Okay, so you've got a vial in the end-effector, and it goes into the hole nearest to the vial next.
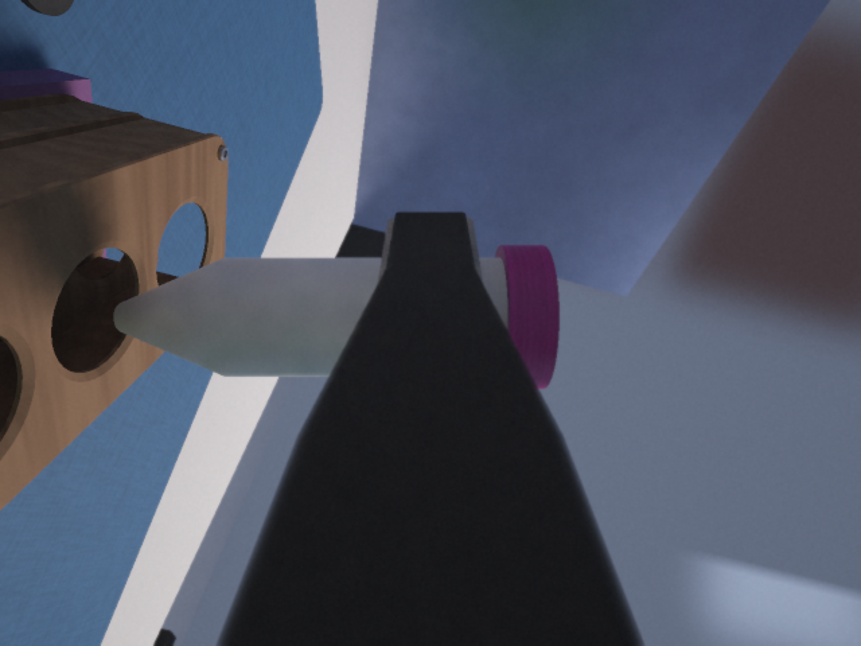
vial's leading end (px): (123, 317)
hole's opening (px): (104, 311)
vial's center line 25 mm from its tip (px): (239, 317)
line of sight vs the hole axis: 60°
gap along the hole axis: 3.5 mm
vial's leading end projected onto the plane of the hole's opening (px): (106, 313)
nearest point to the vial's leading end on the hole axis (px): (121, 315)
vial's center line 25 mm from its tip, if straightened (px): (237, 346)

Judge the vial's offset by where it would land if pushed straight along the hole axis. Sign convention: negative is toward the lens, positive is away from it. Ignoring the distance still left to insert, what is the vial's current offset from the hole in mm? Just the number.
0.9

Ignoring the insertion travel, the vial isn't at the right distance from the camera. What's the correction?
Bring it closer to the camera.

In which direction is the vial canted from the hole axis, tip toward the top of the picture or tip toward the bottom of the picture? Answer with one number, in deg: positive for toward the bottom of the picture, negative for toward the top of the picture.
14

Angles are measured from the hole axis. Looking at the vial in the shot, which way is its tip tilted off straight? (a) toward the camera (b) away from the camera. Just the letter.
b
